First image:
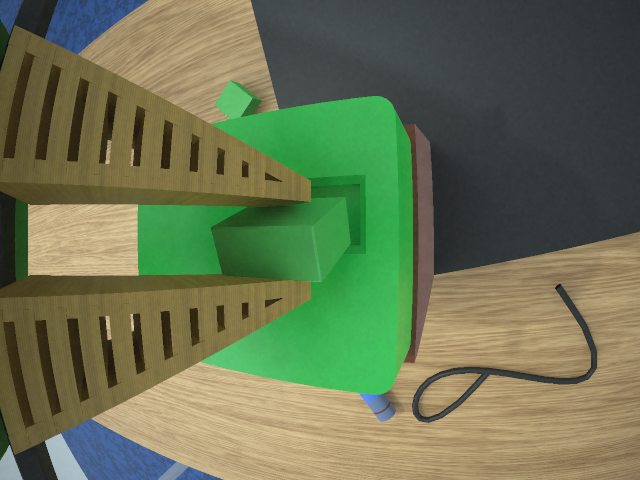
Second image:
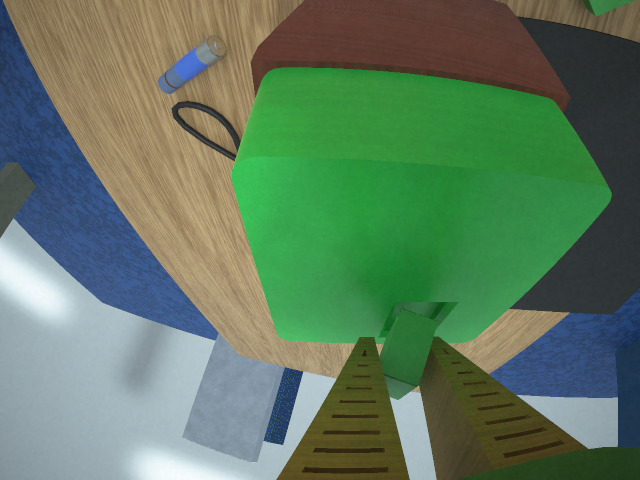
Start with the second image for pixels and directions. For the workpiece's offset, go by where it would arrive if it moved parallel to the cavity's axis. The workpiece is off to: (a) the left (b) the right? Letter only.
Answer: a
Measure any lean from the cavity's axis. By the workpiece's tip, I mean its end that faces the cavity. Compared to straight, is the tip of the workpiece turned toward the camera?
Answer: No
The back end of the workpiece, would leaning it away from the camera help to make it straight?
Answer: Yes
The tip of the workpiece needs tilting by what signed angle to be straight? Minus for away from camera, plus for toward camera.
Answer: +6°
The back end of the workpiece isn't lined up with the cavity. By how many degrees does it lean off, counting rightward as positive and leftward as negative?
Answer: -20°
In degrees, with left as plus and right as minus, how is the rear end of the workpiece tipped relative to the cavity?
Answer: +20°
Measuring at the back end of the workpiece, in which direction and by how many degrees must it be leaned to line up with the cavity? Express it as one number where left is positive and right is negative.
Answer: -20°
